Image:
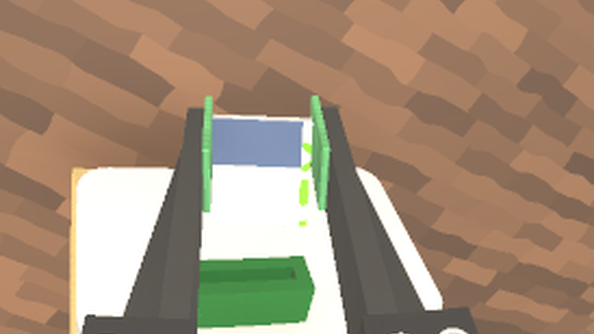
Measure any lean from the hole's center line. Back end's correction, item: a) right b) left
a

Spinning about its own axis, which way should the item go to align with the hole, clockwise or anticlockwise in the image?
It should go anticlockwise.

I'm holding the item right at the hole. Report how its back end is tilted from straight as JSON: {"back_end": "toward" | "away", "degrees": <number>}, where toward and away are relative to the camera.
{"back_end": "away", "degrees": 2}

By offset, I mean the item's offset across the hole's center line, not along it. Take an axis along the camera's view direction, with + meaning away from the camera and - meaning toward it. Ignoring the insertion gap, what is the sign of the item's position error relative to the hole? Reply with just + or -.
+

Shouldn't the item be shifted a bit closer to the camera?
Yes

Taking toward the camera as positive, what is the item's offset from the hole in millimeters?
-9.2 mm

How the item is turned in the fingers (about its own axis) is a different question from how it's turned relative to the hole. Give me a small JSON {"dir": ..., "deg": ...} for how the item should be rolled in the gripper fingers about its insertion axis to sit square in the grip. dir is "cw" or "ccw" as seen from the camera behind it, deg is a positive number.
{"dir": "ccw", "deg": 5}

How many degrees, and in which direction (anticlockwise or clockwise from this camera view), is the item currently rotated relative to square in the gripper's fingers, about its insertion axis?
5°, clockwise

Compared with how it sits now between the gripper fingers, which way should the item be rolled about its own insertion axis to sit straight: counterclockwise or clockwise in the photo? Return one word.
counterclockwise

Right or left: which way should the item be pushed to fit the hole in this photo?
It should be pushed to the left.

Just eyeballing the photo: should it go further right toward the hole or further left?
It should go further left.

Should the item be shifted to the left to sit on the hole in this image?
Yes
